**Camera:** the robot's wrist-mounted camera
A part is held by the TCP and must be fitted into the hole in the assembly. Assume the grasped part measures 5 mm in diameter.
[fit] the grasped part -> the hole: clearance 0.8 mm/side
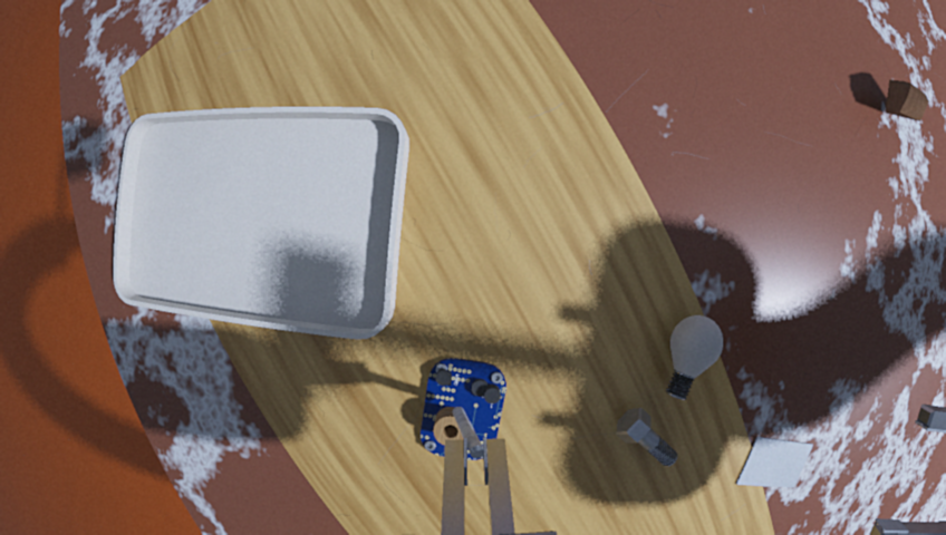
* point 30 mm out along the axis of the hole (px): x=447, y=463
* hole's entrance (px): x=450, y=431
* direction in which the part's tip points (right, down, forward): [-0.17, 0.01, 0.98]
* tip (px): x=458, y=412
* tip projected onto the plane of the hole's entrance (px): x=458, y=411
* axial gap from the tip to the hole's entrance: 1 mm
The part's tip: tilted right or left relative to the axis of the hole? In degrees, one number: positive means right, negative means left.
-9
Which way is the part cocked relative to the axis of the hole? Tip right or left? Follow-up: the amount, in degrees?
9° left
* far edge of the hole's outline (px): x=449, y=438
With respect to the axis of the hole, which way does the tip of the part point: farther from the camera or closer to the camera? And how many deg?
4° farther
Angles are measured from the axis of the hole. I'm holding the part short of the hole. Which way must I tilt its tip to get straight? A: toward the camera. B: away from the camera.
A
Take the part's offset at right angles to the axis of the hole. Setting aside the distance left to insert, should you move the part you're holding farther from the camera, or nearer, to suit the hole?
Farther
